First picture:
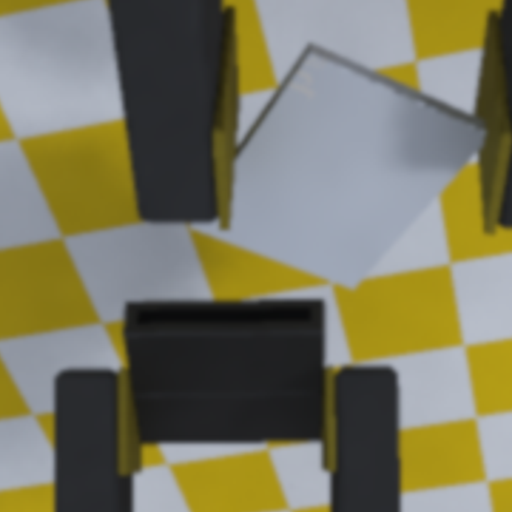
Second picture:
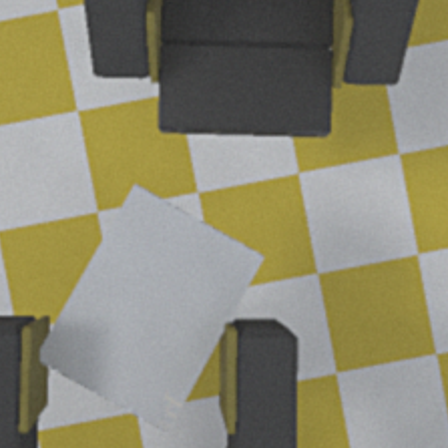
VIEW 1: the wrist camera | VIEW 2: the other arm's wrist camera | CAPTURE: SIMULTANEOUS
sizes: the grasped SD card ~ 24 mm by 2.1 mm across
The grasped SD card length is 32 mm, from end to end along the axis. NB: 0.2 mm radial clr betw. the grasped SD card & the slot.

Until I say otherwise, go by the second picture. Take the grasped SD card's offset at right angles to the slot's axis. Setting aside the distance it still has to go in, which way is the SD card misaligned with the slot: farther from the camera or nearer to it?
Nearer
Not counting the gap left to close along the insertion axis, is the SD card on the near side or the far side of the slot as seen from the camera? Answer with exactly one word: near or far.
near
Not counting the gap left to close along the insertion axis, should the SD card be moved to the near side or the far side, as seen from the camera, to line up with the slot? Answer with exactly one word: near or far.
far
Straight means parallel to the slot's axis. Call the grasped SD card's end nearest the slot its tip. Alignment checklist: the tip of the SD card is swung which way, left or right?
right
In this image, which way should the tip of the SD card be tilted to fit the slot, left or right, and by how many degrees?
Left, 28 degrees
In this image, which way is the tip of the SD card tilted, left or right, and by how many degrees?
Right, 28 degrees
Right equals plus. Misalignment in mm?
-6.9 mm
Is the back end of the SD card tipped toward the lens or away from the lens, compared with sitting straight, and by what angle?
Toward the lens, 2°
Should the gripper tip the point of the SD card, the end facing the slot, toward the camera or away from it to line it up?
Toward the camera
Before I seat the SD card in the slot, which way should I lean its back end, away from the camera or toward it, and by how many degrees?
Away from the camera, by 2 degrees.
